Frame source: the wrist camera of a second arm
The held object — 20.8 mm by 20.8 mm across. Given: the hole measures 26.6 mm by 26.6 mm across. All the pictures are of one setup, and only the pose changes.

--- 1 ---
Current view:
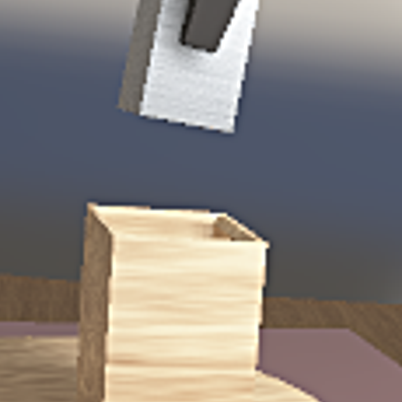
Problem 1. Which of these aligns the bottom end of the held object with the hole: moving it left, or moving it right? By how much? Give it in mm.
right, 2.2 mm
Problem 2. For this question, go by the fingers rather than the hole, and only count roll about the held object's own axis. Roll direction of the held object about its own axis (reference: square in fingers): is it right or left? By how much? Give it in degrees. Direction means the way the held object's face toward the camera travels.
right, 2°
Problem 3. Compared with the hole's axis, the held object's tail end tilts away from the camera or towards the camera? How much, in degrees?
away, 4°
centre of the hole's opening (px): (173, 223)

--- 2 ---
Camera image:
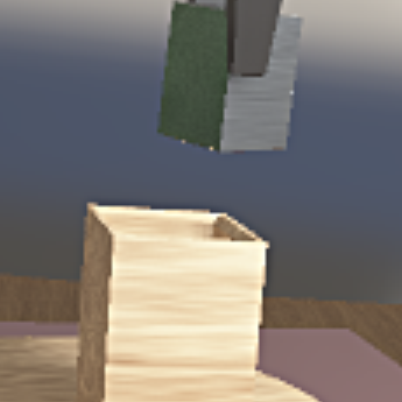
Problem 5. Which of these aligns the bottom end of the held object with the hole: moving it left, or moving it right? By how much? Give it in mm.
left, 9.1 mm
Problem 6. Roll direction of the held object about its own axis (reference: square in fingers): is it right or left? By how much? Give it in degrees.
right, 28°
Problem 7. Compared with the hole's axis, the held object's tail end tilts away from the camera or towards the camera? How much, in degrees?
towards, 3°
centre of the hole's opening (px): (173, 223)

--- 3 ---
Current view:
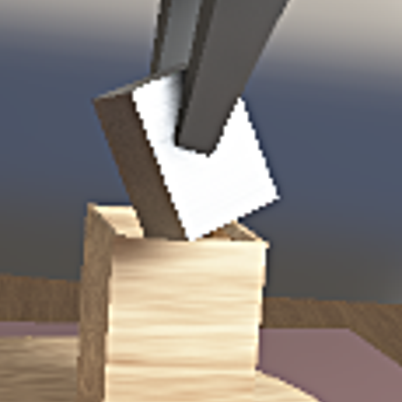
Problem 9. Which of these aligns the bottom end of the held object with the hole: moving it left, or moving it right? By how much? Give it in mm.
left, 7.7 mm
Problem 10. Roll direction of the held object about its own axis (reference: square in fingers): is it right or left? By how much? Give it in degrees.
right, 13°
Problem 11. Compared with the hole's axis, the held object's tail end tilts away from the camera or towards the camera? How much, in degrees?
towards, 1°
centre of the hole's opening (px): (173, 223)

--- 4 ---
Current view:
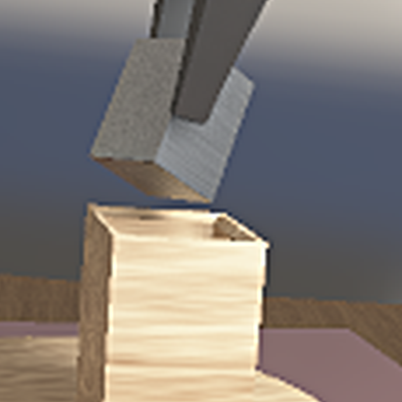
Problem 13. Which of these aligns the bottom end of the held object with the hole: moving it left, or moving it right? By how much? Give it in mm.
right, 5.9 mm
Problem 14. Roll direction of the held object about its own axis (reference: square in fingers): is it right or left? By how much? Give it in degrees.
right, 27°
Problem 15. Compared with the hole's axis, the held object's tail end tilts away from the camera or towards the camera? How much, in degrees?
away, 24°
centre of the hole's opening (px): (173, 223)

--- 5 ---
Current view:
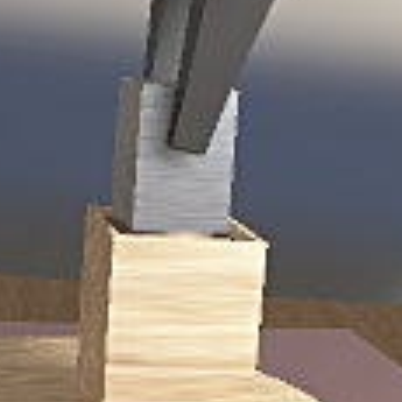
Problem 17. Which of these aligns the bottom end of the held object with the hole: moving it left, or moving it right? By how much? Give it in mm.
right, 1.2 mm
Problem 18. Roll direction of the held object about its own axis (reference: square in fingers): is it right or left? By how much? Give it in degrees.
0°
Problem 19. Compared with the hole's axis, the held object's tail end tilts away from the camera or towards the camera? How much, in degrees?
away, 1°
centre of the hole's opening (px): (173, 223)

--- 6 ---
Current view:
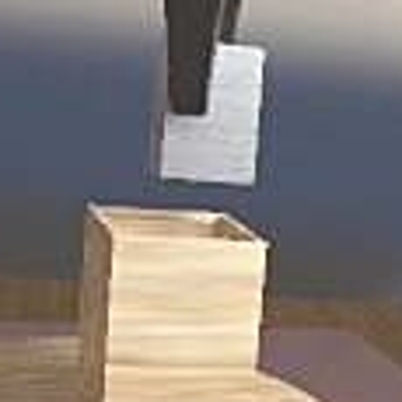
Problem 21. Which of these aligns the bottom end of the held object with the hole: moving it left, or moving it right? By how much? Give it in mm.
left, 4.9 mm
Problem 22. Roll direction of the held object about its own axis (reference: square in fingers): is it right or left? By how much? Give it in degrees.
right, 18°
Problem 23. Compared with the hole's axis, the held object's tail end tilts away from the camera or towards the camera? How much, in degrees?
away, 6°
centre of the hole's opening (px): (173, 223)

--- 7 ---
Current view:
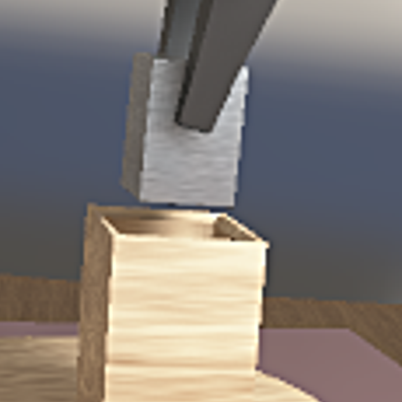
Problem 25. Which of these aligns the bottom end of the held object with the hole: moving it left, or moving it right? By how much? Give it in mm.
0.0 mm
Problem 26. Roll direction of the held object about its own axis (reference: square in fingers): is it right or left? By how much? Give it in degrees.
0°
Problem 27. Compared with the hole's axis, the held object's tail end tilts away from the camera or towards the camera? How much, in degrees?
0°
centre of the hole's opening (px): (173, 223)

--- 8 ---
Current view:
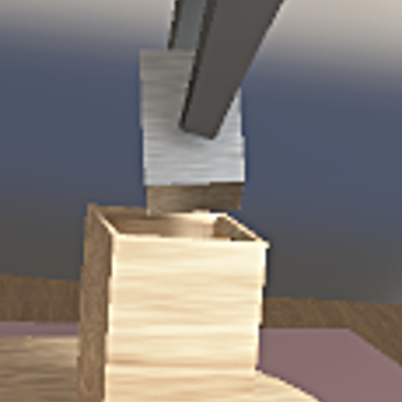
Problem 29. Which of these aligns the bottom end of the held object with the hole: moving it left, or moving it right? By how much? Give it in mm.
left, 4.2 mm
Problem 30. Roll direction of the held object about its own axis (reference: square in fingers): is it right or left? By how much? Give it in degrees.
left, 10°
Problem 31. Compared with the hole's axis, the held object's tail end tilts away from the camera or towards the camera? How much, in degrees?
away, 26°
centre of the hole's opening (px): (173, 223)
